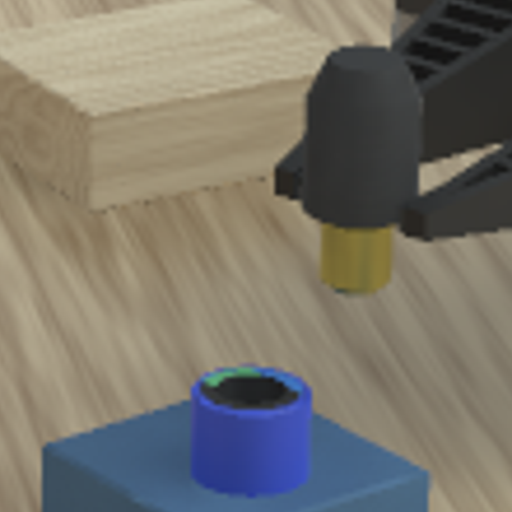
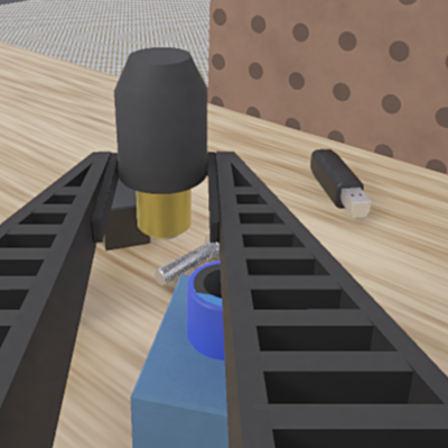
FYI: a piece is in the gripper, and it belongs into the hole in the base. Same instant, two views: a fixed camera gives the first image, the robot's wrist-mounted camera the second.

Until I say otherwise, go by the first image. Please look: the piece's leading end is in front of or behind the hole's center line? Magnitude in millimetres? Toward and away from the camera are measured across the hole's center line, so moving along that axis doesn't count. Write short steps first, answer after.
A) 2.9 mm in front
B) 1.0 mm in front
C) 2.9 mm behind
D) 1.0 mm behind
The first image: bottom at (354, 286), hole at (251, 389)
The second image: bottom at (164, 229), hole at (227, 283)
Let g be the gap along the axis, d the offset away from the first image's camera, and s the offset to the right in the first image
s ≈ 16.5 mm
In the first image it looks 17.3 mm out along the axis: 0.91 g + 0.41 d - 0.01 s = 17.3
In the second image it looks 10.9 mm out along the axis: 0.79 g - 0.46 d - 0.4 s = 10.9
Solving: g = 20.5 mm, d = -2.9 mm
Final answer: A

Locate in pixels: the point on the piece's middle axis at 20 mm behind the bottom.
(360, 172)

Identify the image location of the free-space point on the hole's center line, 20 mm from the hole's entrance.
(253, 278)

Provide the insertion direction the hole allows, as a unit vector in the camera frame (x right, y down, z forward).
[0.01, 0.92, 0.38]

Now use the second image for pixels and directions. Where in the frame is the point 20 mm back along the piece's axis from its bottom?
(162, 146)

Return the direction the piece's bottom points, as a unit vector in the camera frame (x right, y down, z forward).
[0.00, 0.92, 0.40]

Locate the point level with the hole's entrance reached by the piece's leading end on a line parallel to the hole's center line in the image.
(165, 303)

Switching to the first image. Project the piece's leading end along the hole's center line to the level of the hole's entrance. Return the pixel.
(350, 399)

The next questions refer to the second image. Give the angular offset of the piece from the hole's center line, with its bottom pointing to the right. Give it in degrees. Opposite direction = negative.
1

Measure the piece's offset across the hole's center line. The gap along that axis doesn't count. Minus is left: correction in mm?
14.8 mm

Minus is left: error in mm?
-14.8 mm

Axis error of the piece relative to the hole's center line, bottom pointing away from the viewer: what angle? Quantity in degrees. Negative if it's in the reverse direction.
0

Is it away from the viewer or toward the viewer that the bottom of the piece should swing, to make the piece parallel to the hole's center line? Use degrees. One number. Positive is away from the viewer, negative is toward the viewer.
0
